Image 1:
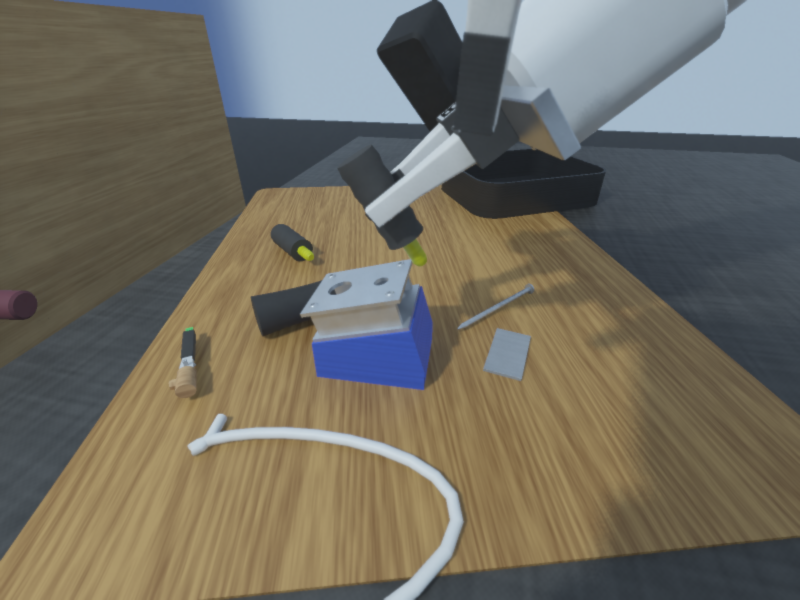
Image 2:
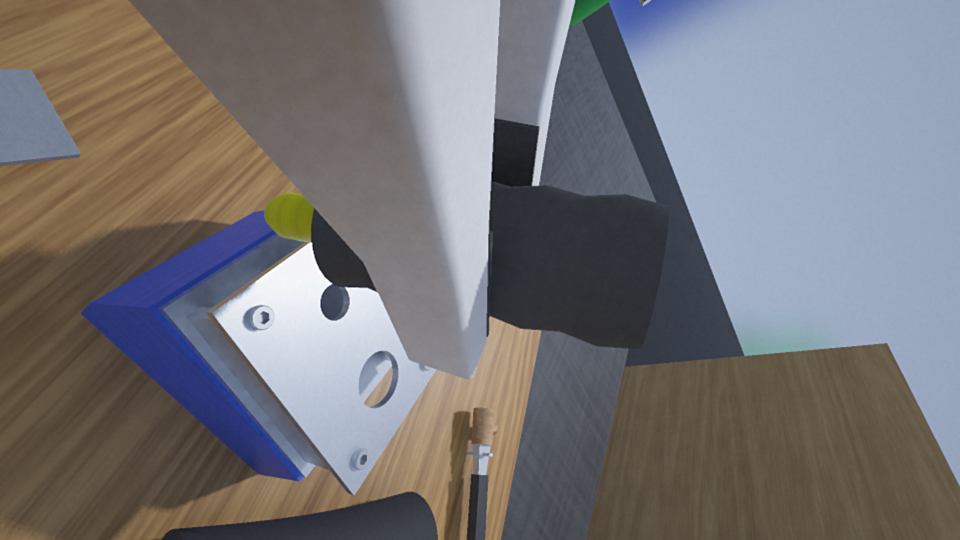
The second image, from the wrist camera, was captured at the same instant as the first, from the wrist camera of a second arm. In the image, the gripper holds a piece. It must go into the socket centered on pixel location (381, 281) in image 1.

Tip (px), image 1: (422, 263)
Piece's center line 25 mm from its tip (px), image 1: (396, 222)
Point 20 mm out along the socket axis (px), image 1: (369, 246)
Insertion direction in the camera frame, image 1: [0.27, 0.84, 0.48]
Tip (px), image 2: (276, 213)
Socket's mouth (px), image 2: (335, 302)
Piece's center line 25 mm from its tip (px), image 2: (403, 235)
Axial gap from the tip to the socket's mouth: 4.1 mm
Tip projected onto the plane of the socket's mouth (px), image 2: (262, 215)
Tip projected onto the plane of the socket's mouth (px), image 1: (424, 270)

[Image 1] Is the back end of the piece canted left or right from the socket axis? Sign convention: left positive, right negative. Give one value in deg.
+15

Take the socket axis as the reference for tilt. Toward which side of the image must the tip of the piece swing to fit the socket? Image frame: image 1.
Left

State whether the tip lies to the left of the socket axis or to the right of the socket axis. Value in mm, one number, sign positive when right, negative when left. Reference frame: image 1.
+22.8

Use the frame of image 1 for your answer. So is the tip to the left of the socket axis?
No
